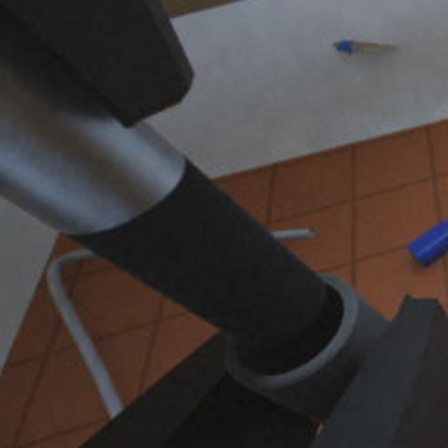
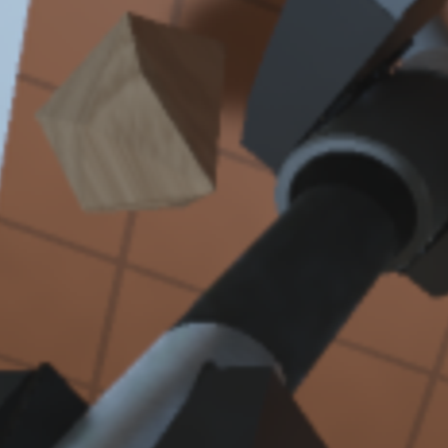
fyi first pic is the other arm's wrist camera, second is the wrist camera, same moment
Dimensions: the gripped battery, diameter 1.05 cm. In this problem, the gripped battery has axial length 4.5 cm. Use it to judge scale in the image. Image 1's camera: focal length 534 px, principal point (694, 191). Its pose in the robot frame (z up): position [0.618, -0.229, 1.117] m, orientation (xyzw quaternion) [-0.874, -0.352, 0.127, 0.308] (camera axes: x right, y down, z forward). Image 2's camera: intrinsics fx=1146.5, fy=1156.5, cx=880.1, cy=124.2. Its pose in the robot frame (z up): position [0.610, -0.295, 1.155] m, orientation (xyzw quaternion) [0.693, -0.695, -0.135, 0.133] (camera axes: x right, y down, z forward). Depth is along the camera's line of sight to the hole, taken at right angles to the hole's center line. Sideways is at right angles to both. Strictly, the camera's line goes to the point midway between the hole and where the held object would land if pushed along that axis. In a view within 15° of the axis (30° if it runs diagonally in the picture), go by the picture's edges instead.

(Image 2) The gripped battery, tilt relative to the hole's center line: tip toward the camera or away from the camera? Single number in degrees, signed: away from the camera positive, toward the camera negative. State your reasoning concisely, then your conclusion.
If it were straight, the gripped battery would be seen about 35° from end-on
It's seen about 37° from end-on
Its rear end leans 37 - 35 = 2° away from the camera, so its tip points toward the camera
So: -2
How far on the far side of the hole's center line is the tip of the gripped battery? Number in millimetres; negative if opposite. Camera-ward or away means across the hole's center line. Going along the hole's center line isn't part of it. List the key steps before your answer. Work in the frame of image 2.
Image 2: tip at (343, 231), hole at (352, 209)
Image 1: tip at (283, 309), hole at (291, 326)
Let g be the gap along the axis, d the offset away from image 2's camera, and s the offset to the right in image 2
s ≈ 0.8 mm
In image 2 it looks 2.1 mm out along the axis: 0.56 g + 0.83 d = 2.1
In image 1 it looks -1.0 mm across the axis (down is positive): -0.88 d + 0.47 s = -1.0
Solving: g = 1.4 mm, d = 1.6 mm
So: 1.6
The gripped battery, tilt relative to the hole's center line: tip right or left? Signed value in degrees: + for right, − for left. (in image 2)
-2
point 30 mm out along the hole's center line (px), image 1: (68, 172)
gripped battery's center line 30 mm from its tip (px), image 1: (52, 137)
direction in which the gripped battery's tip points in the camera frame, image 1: [0.04, 0.64, 0.77]
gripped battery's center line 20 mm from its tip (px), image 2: (240, 352)
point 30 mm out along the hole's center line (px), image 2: (181, 384)
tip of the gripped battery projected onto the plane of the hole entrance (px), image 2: (349, 224)
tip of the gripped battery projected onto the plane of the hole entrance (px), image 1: (290, 314)
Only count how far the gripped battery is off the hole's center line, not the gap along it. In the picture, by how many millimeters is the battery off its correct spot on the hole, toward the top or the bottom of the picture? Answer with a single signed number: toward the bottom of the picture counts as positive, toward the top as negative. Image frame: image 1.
-1.0 mm
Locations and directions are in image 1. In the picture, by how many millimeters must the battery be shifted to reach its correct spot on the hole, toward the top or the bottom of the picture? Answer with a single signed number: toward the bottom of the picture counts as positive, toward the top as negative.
+1.0 mm
